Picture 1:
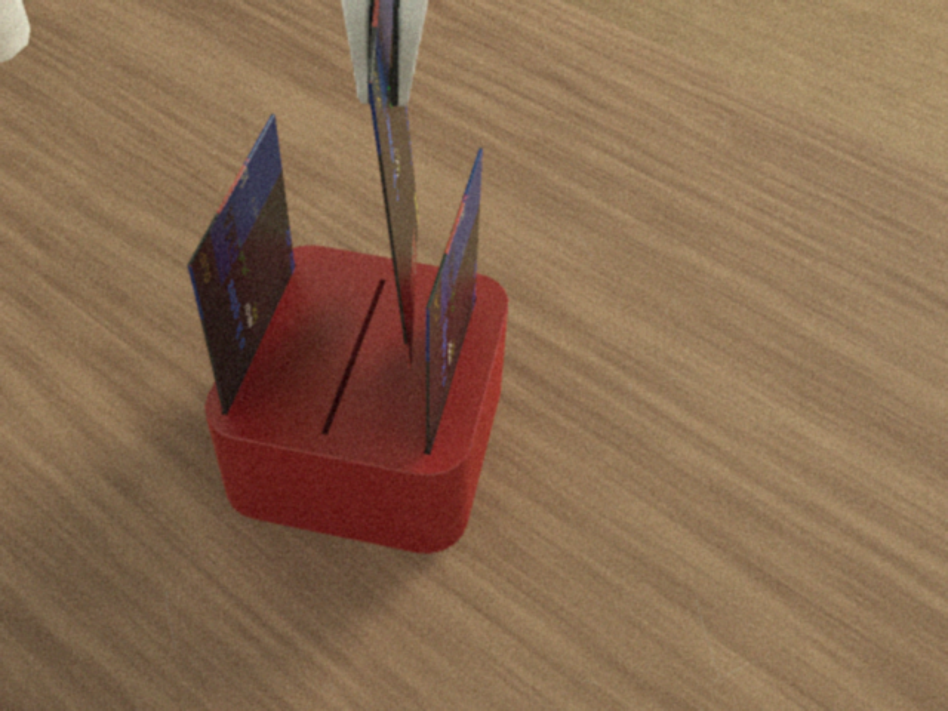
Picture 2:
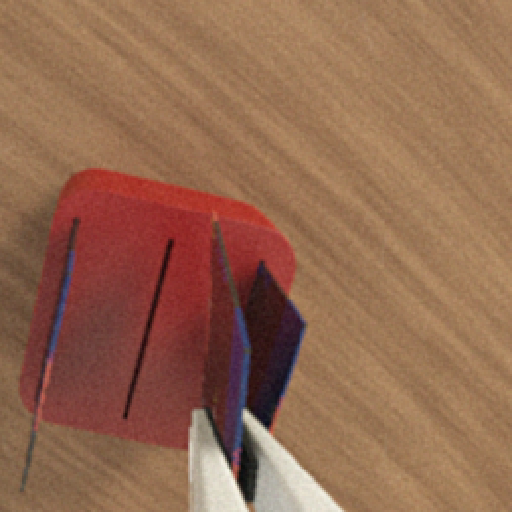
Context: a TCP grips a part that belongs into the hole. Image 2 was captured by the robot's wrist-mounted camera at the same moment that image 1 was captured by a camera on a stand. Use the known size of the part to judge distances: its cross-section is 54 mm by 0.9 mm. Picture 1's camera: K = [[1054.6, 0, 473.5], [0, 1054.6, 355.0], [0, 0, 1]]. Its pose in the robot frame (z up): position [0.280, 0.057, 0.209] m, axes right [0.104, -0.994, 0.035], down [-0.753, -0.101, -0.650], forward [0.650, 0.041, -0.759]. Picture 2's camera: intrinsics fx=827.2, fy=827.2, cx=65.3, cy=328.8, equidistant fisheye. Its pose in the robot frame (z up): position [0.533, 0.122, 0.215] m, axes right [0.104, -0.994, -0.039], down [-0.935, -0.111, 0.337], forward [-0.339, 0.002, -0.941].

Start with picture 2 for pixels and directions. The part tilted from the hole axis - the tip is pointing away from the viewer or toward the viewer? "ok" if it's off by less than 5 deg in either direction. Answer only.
ok

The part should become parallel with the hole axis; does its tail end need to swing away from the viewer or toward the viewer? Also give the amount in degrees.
Toward, 1.3 deg

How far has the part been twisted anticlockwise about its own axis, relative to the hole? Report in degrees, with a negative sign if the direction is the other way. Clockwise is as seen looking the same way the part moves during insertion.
12.0

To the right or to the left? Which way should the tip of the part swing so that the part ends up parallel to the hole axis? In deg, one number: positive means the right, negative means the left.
-4.7

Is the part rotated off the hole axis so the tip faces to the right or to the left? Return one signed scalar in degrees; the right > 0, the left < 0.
4.7

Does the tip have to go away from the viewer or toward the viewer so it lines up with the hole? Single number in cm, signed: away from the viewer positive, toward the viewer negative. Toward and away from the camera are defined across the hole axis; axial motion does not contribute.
0.61

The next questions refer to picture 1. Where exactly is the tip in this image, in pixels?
[413, 288]

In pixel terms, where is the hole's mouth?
[355, 352]

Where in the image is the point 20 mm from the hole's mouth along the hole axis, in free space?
[351, 299]

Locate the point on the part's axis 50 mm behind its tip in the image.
[395, 138]

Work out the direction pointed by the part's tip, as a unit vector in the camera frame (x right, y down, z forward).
[0.04, 0.61, 0.79]

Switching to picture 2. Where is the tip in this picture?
[208, 311]

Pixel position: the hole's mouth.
[147, 332]

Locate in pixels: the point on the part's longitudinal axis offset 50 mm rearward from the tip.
[220, 399]

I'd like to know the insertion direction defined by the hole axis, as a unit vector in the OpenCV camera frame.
[0.04, -0.34, 0.94]

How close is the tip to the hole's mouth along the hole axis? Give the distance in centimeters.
1.33 cm

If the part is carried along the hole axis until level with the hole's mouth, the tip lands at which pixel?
[202, 296]

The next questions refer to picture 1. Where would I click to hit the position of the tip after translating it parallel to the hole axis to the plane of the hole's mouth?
[414, 322]
